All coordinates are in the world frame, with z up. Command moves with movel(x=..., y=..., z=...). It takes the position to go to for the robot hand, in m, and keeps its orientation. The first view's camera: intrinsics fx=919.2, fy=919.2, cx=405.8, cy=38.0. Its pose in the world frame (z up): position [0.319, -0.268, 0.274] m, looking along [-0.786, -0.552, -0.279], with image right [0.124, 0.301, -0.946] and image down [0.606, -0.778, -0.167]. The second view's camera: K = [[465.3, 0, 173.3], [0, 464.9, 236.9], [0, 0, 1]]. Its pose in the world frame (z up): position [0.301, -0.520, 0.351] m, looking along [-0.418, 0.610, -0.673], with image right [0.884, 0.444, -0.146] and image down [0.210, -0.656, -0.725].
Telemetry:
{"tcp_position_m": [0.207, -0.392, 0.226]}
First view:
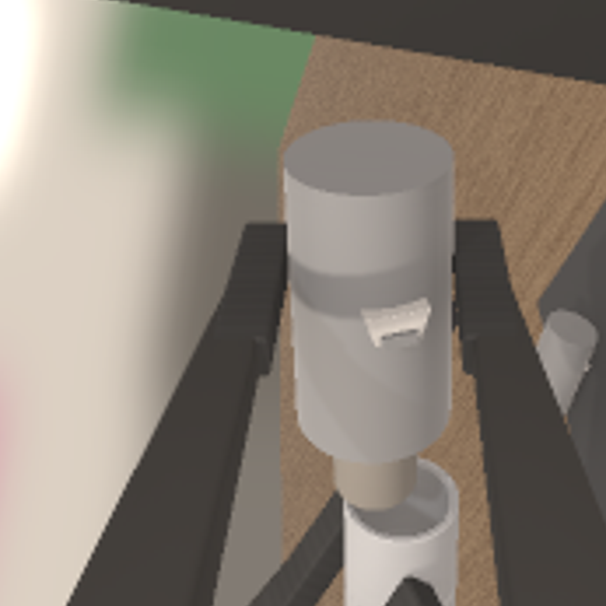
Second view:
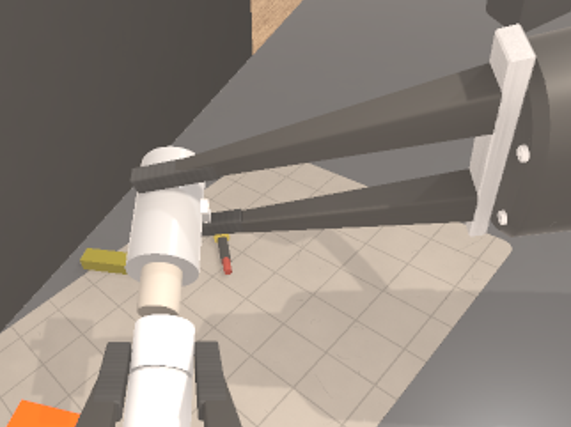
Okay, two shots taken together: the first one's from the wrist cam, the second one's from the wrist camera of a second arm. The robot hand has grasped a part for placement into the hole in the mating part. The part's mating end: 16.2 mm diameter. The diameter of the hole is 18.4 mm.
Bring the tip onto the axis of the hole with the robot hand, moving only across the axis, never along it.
movel(x=0.209, y=-0.390, z=0.221)
